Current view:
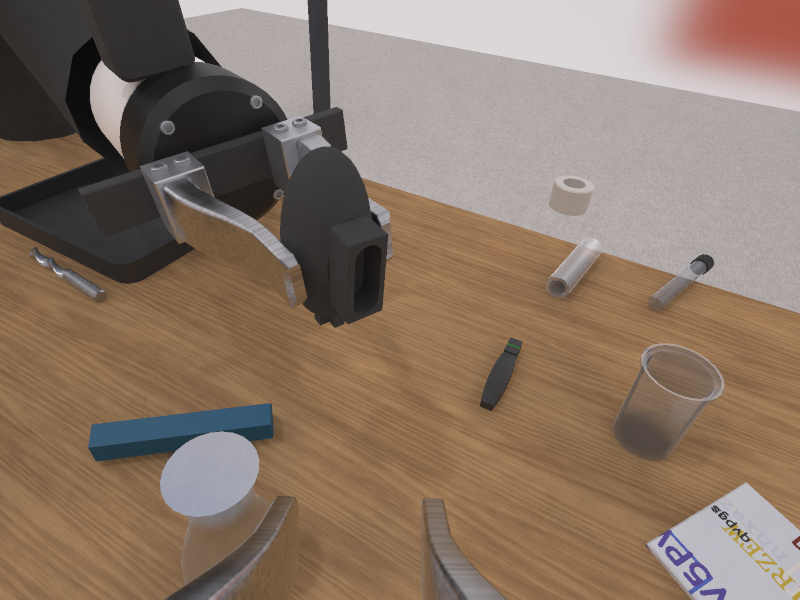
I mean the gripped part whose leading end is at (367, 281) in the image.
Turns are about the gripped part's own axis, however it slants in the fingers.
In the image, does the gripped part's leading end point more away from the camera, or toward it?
toward

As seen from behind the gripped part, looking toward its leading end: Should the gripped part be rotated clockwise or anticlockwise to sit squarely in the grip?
clockwise
